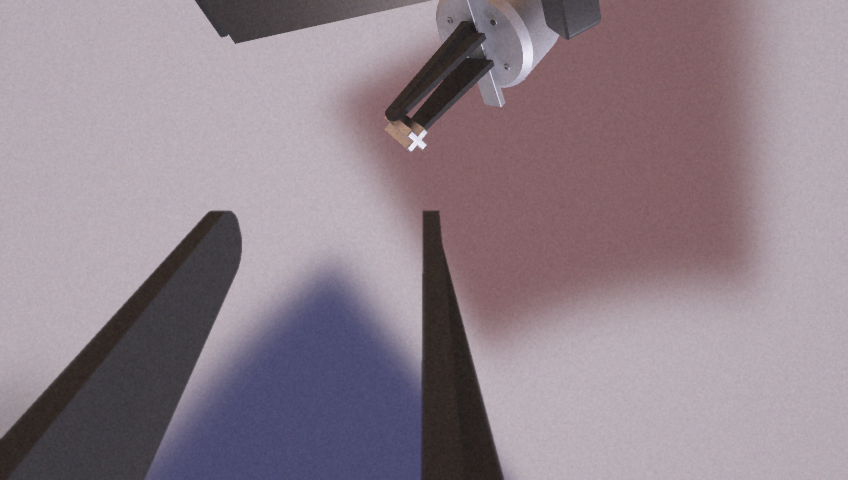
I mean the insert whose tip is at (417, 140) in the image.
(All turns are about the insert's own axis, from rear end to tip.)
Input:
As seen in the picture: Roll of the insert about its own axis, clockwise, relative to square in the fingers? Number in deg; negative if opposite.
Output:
-18
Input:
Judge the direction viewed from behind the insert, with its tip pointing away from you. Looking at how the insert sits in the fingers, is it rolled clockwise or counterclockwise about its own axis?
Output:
Clockwise
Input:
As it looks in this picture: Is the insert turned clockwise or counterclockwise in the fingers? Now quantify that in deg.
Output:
Counterclockwise, 18°
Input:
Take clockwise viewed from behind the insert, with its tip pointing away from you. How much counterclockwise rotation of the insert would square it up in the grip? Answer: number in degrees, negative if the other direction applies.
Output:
+18
